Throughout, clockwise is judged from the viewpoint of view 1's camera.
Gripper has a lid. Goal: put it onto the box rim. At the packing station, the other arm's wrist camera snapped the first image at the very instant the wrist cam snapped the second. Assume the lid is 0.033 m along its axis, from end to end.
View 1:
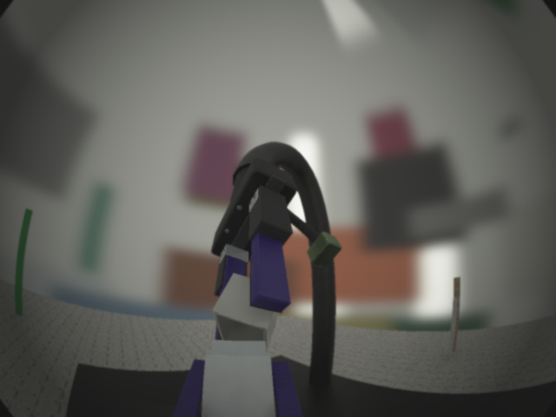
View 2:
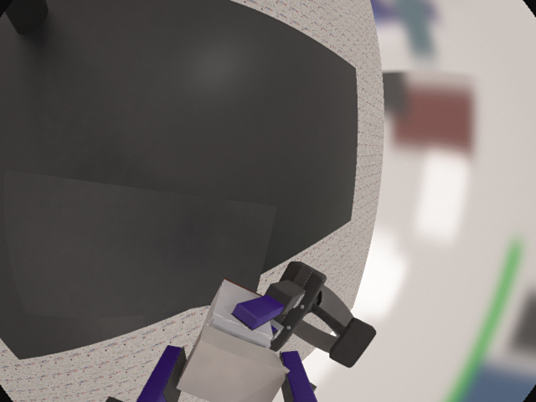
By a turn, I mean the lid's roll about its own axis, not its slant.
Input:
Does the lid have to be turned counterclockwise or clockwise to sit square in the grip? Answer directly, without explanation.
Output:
clockwise
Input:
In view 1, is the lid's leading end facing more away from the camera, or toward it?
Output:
toward
